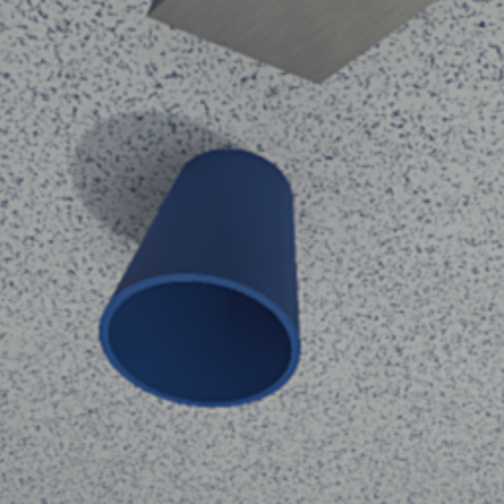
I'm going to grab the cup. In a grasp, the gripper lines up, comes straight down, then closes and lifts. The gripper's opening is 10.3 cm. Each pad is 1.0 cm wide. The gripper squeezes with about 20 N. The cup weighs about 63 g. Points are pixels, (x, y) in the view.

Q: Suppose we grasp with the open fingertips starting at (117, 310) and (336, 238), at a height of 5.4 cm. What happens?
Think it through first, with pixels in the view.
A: Way in: clear.
The fingers overlap it by 3.7 cm from their tips.
Width at the pads: 7.3 cm
Once gripped, the pads press on it head-on.
Weight: about 63 g
Center of mass: (220, 260), 0.2 cm horizontally from the middle of where it's gripped
The pads can hold that.
Answer: It's held firmly, and lifts cleanly.
